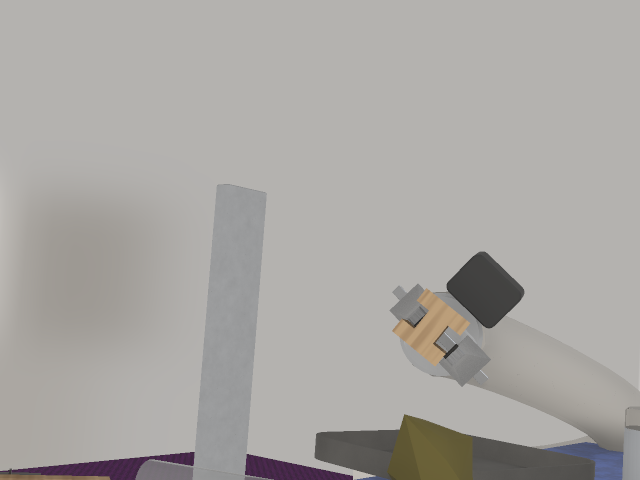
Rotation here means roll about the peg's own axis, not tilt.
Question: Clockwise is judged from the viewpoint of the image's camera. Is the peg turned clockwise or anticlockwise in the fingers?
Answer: Anticlockwise
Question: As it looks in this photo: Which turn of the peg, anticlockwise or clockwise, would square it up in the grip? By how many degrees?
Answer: Clockwise, 7 deg
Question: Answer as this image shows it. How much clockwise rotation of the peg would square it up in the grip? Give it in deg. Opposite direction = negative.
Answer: 7
